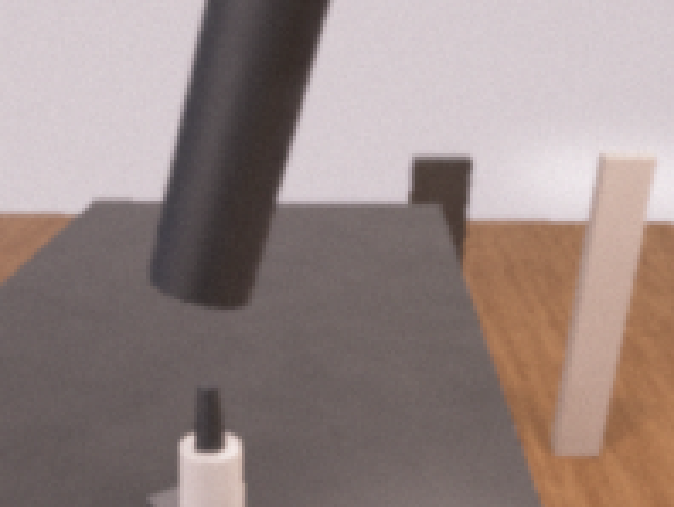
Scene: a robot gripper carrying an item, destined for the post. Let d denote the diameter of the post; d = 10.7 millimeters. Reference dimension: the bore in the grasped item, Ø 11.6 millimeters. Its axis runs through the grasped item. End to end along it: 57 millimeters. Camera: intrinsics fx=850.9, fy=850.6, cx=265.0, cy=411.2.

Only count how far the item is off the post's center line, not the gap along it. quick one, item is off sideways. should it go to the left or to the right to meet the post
to the right
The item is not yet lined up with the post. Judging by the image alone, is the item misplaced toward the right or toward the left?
Toward the left
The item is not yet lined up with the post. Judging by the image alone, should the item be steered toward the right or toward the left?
Toward the right
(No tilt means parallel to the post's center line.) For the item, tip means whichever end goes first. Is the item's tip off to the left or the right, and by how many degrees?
The left, 15°
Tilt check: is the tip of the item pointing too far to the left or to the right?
left
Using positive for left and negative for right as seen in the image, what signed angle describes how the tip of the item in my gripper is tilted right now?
15°
